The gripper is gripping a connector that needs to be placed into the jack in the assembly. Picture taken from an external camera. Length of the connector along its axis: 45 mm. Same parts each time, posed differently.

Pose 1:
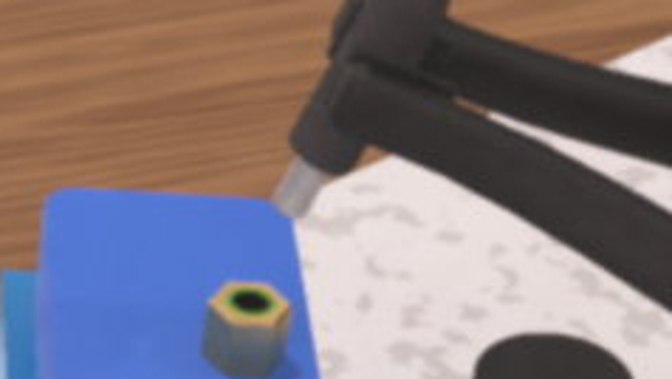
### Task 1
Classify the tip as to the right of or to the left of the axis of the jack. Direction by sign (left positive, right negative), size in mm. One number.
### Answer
-3
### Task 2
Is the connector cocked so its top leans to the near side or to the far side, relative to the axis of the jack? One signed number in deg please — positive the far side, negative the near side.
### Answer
-1.0
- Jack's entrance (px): [250, 302]
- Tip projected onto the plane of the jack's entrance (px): [271, 302]

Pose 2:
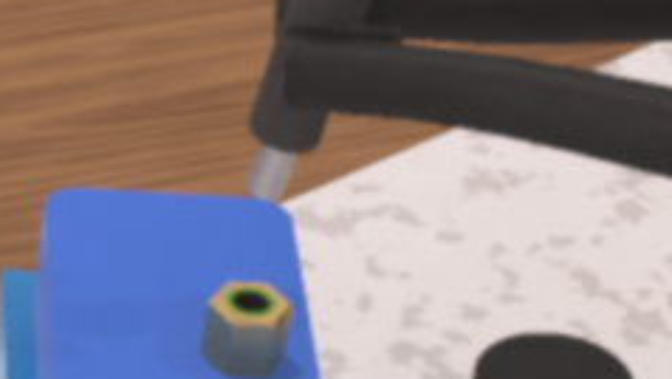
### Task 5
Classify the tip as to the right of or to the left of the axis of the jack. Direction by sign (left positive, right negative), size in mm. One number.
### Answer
1
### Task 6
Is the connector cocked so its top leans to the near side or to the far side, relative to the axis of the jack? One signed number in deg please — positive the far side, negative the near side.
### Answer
-3.9
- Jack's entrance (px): [250, 302]
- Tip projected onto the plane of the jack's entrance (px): [244, 304]

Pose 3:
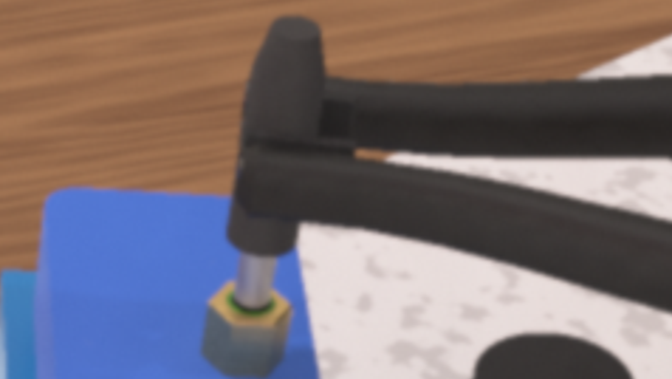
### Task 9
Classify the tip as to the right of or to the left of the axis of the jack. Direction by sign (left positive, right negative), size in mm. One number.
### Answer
0
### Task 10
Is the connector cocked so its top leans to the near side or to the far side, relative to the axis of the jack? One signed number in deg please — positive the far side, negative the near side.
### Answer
0.0
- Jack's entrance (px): [250, 302]
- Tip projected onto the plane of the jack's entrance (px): [250, 302]

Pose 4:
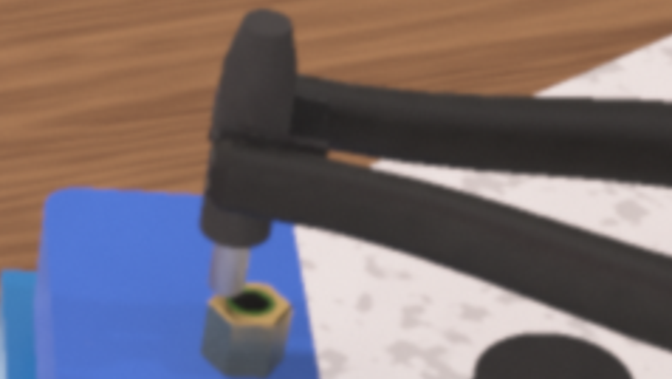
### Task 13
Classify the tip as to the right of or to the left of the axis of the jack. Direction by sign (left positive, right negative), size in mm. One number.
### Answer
4
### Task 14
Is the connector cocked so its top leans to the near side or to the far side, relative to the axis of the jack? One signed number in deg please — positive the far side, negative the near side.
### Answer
-2.8
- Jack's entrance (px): [250, 302]
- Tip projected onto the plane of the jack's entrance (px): [223, 298]
